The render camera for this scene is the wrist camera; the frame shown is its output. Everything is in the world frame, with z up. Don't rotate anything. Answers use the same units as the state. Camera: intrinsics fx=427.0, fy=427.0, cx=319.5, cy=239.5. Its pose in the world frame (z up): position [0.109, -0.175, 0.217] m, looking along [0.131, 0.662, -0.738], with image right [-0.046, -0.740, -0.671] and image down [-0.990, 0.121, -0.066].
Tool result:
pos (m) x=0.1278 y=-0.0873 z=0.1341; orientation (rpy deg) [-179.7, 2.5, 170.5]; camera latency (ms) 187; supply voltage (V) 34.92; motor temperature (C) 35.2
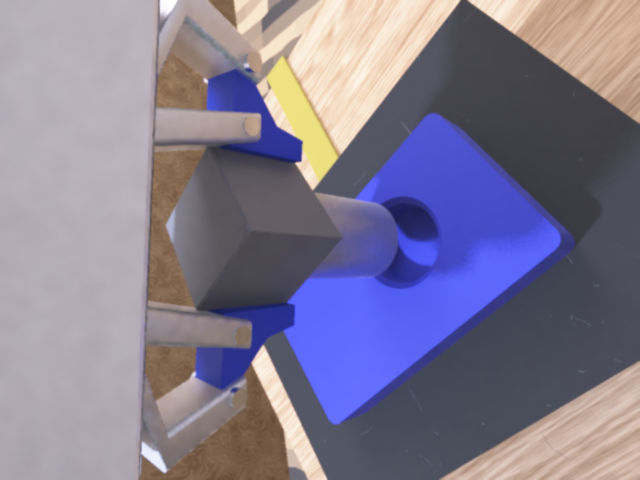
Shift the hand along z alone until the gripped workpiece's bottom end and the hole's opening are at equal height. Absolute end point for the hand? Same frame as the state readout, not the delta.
x=0.1278 y=-0.0873 z=0.1239
